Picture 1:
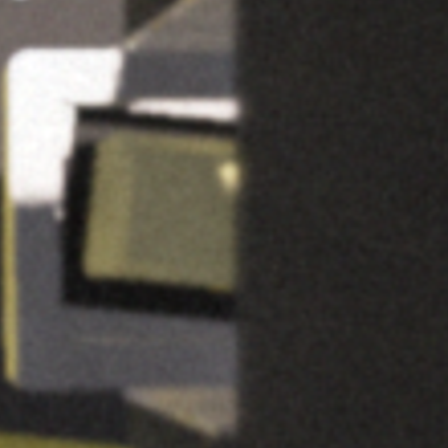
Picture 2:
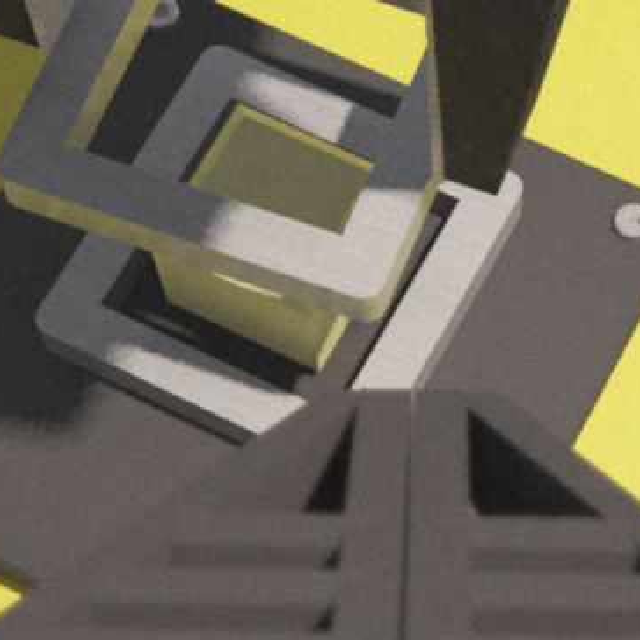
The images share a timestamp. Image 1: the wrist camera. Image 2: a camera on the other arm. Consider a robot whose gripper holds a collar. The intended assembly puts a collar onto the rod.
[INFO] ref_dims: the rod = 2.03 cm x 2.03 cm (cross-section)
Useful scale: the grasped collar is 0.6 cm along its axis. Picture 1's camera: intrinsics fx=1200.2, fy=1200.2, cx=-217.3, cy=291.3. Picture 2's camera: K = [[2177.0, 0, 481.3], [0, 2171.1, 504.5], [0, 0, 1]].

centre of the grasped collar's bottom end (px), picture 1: (169, 222)
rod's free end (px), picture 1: (189, 209)
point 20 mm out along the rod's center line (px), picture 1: (238, 201)
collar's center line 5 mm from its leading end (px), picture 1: (180, 220)
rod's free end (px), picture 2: (272, 199)
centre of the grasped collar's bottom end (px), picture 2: (264, 97)
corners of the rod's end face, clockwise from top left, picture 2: (243, 114), (370, 171), (301, 287), (172, 228)
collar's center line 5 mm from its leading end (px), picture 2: (260, 72)
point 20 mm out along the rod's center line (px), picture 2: (254, 104)
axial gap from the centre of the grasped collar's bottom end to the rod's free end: 11.1 mm
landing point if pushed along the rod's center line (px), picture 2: (274, 150)
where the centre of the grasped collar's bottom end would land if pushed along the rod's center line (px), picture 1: (146, 225)
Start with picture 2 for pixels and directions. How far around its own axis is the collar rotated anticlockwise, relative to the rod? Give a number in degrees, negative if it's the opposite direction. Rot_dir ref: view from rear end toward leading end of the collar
6.5
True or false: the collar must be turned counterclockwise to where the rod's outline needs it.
False
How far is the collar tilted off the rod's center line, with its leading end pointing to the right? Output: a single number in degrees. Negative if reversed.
0.0
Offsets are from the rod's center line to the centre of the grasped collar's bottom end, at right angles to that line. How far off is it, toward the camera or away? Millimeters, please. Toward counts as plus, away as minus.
-6.2 mm
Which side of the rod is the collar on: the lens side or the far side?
the far side
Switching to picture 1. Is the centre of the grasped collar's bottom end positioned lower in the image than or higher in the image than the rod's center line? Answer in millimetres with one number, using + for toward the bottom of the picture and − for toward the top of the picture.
1.3
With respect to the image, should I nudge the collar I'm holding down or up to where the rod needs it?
up
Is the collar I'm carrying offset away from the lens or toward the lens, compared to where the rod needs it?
It's offset toward the lens.
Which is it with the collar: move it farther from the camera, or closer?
Move it farther from the camera, 6.2 mm.
